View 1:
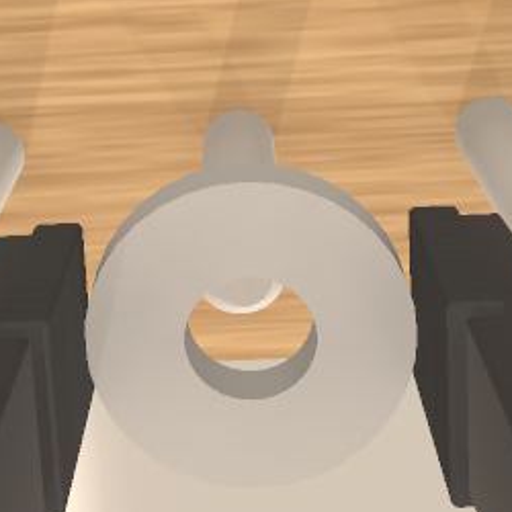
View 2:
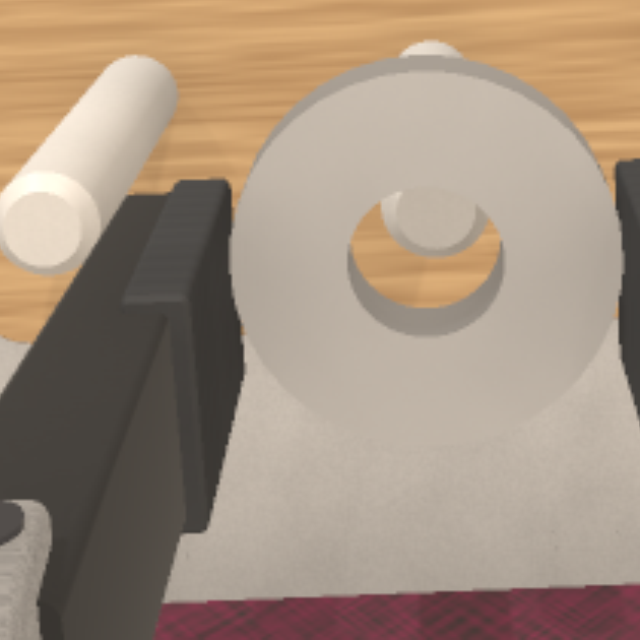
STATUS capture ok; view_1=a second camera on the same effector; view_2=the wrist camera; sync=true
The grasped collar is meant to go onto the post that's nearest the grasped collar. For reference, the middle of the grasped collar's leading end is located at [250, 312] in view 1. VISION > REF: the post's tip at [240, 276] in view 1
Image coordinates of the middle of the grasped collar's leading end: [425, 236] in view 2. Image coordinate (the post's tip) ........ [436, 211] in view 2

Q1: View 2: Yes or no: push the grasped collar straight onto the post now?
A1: Yes. It's lined up and straight, so guide it straight on.
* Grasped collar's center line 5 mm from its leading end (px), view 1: [250, 331]
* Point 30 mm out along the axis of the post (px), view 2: [440, 324]
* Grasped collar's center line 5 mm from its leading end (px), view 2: [425, 254]
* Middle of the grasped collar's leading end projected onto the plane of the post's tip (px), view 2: [425, 206]
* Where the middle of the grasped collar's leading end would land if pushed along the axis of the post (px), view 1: [249, 280]
